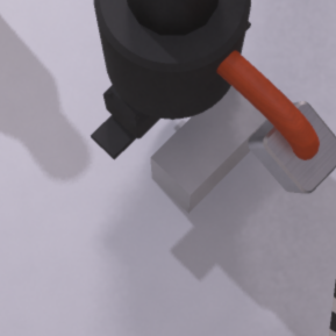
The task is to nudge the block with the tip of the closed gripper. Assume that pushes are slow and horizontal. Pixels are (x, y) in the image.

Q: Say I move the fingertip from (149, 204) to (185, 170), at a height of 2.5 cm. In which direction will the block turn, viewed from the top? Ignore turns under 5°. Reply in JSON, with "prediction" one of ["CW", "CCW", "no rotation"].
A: {"prediction": "no rotation"}
